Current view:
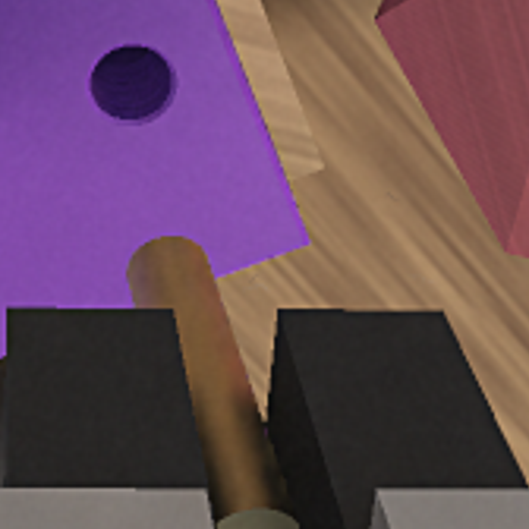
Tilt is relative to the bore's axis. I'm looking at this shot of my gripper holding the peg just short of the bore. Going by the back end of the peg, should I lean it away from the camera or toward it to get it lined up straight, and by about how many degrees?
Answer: Toward the camera, 6°

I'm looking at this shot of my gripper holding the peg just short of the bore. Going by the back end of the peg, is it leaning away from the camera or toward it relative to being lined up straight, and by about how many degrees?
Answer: Away from the camera, 6°

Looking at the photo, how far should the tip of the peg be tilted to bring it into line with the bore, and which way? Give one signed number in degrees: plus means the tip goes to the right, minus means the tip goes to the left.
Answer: 4°

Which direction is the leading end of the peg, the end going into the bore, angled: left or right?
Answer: left

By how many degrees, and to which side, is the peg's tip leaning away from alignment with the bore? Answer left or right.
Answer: 4 degrees, left
